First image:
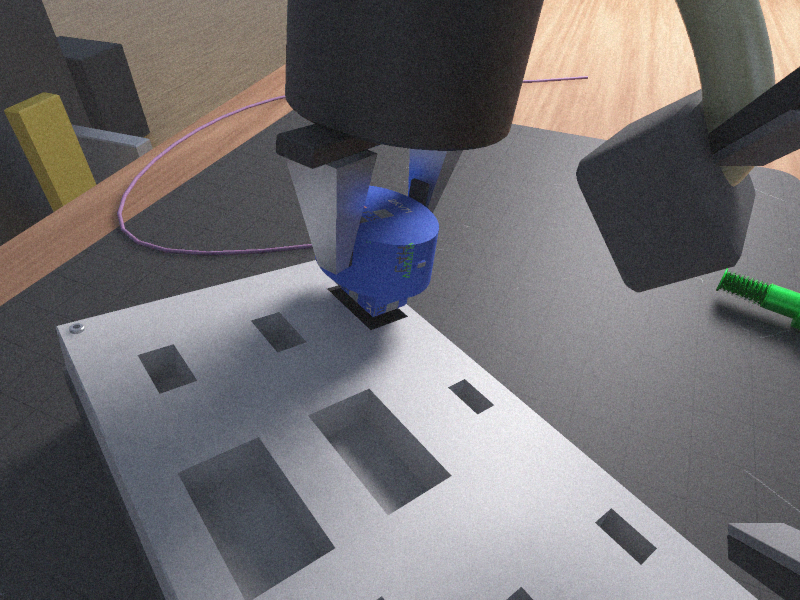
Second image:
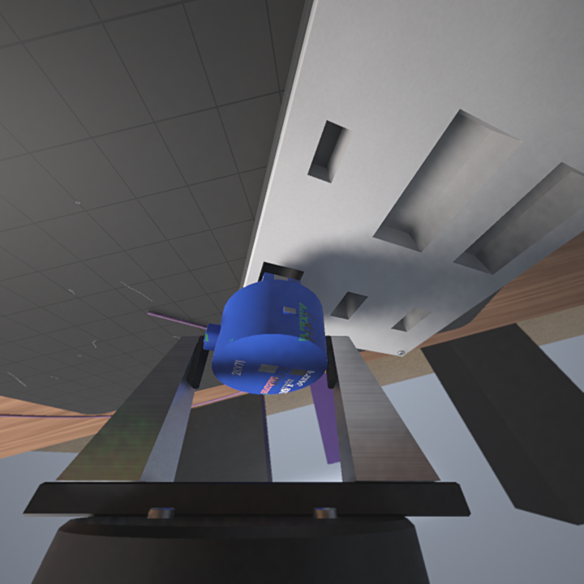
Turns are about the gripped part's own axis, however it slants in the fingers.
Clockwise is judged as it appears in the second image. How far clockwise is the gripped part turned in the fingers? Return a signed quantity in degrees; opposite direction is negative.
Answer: 18
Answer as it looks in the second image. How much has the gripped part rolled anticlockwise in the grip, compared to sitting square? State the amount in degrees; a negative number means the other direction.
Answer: -18
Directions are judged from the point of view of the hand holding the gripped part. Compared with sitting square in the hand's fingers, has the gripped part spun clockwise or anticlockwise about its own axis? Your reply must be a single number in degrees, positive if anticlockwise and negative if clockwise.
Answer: -18
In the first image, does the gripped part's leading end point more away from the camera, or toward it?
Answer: Away
